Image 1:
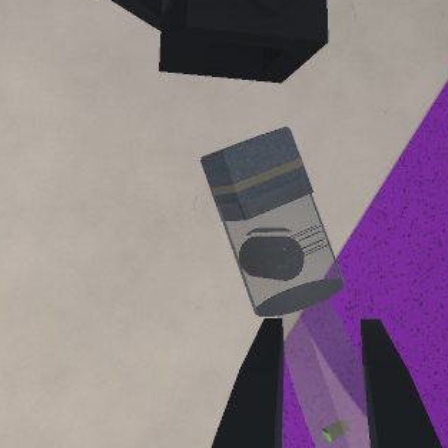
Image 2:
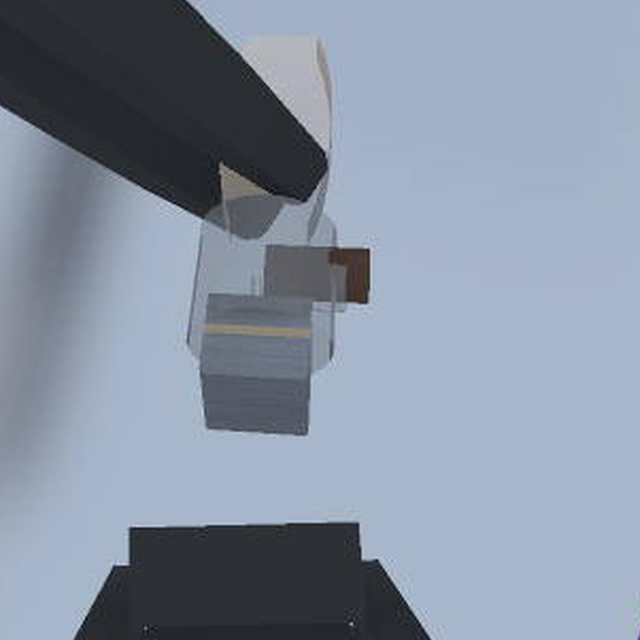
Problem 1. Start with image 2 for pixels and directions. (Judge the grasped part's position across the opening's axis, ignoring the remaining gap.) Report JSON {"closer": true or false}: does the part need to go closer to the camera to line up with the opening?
{"closer": true}
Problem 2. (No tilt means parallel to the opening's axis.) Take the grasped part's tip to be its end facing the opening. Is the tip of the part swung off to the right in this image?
No.
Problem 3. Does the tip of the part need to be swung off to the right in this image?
Yes.
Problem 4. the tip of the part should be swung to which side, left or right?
right
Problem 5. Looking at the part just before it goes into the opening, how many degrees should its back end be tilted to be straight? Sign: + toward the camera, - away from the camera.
+23.8°
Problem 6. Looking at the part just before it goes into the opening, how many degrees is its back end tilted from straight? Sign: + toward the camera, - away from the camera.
-23.8°
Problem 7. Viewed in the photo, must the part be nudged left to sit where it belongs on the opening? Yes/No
Yes
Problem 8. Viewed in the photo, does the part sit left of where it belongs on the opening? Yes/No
No
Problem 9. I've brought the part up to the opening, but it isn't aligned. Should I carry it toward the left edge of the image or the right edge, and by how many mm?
The left edge, 2 mm
